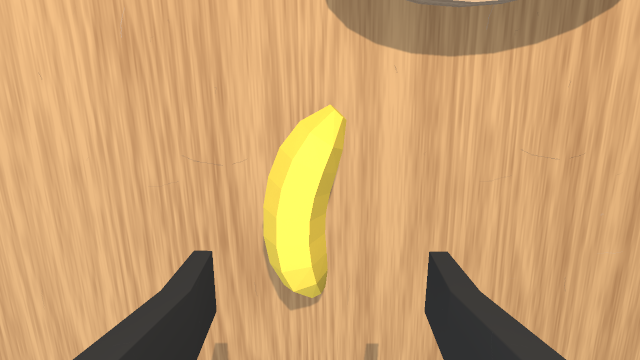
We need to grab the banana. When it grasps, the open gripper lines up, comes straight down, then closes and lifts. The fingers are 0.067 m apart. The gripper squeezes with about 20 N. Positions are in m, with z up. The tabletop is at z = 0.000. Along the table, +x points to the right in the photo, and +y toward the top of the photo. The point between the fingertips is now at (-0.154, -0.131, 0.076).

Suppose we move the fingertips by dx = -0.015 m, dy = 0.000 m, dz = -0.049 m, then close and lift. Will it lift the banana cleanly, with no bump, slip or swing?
No.

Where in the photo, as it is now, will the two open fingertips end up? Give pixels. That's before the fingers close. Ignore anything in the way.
(205, 224) and (363, 224)

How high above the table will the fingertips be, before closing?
0.028 m

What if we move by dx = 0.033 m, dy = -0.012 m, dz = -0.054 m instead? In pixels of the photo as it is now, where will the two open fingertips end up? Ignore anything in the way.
(318, 245) and (470, 245)

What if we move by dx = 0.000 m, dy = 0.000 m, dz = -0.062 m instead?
(246, 212) and (394, 212)
